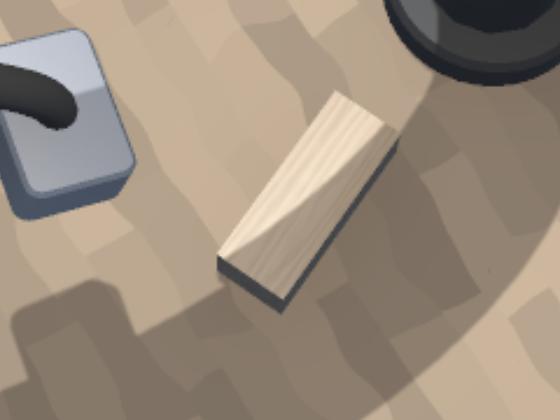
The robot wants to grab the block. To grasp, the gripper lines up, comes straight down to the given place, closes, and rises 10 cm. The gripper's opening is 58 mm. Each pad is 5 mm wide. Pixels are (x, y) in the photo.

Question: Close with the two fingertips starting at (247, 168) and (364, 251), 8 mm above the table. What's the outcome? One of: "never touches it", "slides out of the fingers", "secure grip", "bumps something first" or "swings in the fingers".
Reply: secure grip
